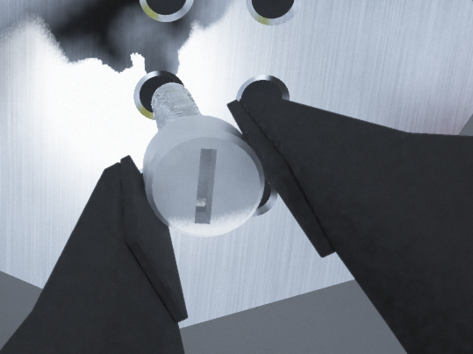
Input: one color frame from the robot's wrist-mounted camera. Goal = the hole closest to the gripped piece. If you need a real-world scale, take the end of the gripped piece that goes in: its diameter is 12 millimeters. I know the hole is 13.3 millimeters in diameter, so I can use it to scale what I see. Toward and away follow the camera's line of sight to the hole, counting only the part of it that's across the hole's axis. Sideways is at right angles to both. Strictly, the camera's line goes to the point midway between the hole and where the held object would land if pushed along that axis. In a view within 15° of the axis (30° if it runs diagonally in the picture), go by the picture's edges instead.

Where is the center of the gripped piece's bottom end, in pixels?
(171,101)
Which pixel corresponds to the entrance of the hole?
(159,96)
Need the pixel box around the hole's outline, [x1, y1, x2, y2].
[139, 76, 180, 115]
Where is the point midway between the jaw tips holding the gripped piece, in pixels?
(195,161)
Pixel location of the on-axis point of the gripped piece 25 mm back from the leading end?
(183,132)
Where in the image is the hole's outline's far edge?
(166,113)
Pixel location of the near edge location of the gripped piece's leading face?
(164,83)
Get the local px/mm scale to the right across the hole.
3.1
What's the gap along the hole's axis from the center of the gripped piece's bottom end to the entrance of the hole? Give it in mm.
19.8 mm
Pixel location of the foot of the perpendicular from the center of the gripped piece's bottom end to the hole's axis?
(166,115)
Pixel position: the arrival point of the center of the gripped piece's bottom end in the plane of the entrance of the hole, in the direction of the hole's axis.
(163,83)
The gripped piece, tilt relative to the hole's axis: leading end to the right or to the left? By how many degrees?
0 degrees
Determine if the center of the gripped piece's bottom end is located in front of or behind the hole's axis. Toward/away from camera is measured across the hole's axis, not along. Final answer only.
In front
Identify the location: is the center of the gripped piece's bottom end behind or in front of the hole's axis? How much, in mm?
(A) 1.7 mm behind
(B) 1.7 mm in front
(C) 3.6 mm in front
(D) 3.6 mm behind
C
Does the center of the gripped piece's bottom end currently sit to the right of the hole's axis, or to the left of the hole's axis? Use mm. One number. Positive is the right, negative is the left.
+2.7
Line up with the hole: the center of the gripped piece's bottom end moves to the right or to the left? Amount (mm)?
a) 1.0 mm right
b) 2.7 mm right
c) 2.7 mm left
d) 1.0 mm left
c
